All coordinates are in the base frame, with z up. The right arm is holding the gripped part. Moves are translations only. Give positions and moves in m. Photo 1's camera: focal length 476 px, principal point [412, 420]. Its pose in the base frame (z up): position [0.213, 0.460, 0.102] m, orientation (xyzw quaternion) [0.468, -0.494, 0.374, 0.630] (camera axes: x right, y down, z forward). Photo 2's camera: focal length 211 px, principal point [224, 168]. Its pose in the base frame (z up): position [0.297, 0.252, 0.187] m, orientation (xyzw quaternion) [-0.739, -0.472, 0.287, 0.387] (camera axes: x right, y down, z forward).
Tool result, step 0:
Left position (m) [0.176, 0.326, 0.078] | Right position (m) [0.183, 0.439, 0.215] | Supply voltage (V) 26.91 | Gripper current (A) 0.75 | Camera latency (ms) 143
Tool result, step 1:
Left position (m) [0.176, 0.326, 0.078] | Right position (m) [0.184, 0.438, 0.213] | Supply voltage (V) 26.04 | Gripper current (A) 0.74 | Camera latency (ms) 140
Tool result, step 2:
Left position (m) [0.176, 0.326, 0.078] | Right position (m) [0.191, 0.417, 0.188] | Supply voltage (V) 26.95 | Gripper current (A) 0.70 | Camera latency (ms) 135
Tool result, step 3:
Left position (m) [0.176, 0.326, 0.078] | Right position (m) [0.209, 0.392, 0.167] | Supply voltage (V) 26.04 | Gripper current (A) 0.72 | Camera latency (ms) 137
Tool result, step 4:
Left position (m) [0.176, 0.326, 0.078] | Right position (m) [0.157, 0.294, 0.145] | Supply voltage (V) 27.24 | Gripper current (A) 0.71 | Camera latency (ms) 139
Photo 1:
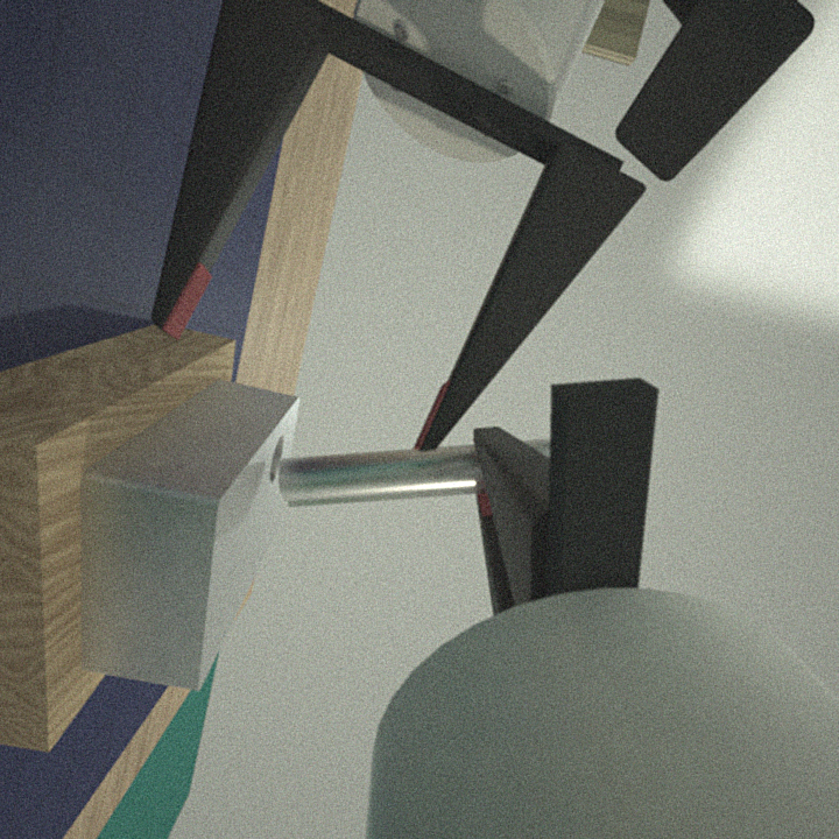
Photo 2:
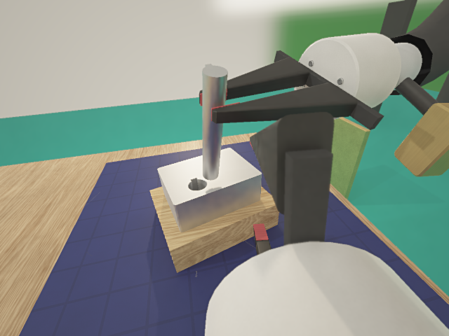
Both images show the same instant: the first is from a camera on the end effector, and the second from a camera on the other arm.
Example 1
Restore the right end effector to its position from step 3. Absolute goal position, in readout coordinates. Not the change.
[0.209, 0.392, 0.167]

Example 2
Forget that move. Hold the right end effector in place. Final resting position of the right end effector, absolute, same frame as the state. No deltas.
[0.157, 0.294, 0.145]
